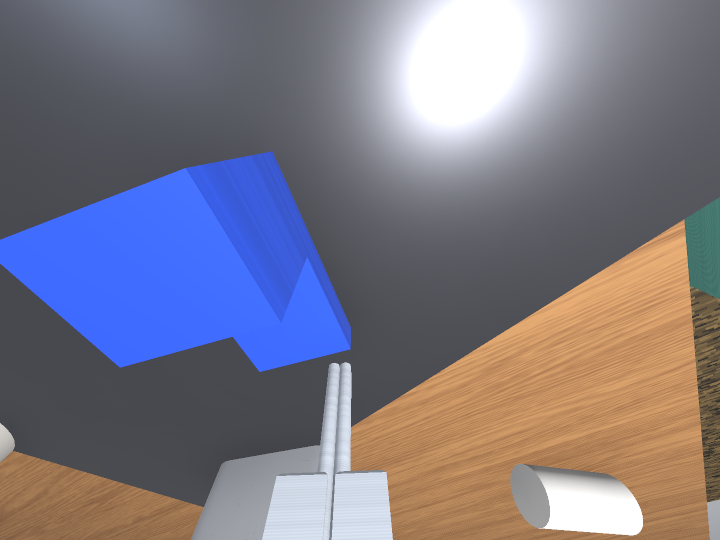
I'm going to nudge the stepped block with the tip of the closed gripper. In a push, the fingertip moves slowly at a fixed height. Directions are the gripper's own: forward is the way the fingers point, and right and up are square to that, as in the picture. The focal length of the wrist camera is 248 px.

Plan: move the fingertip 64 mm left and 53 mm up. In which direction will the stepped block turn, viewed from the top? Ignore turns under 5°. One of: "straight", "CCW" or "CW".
CW

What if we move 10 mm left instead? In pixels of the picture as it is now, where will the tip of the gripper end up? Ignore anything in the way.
(317, 370)

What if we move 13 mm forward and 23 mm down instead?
(344, 379)
